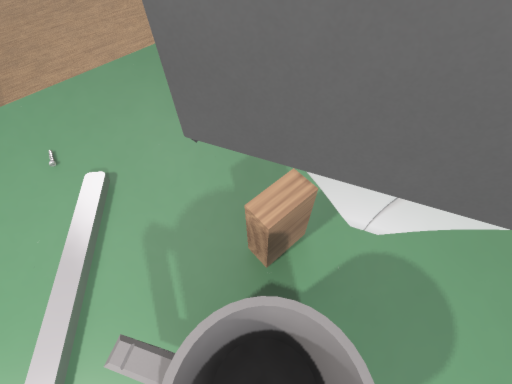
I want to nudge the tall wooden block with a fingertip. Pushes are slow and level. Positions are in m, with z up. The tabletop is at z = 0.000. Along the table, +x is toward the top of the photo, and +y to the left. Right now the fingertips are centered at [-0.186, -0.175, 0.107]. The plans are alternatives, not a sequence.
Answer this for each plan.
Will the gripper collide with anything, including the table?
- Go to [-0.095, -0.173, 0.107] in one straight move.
No.
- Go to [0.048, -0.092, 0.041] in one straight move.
No.
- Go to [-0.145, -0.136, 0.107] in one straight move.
No.
